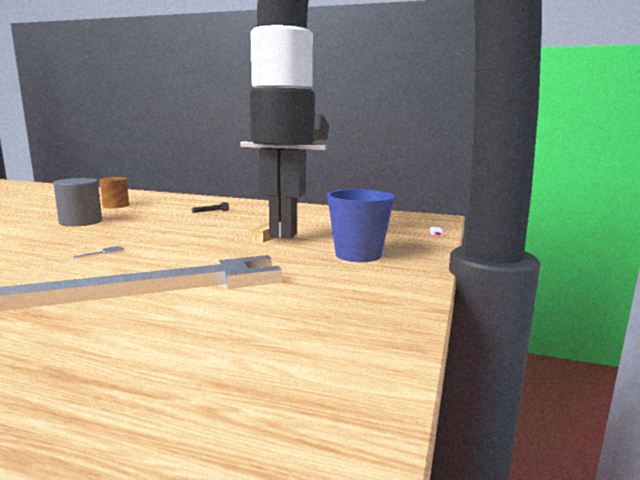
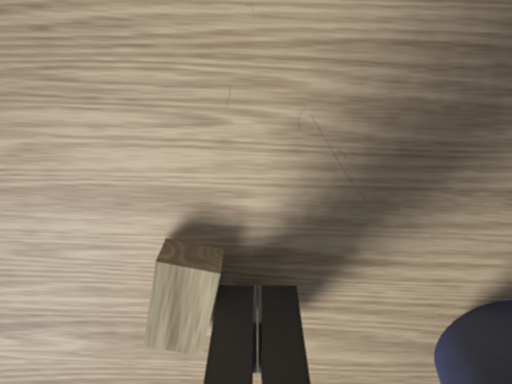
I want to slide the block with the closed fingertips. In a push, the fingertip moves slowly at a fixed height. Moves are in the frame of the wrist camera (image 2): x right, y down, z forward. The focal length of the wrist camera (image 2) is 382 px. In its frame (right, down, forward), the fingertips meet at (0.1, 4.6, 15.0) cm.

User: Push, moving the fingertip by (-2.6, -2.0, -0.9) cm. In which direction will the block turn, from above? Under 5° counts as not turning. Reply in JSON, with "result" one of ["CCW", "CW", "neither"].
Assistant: {"result": "CCW"}
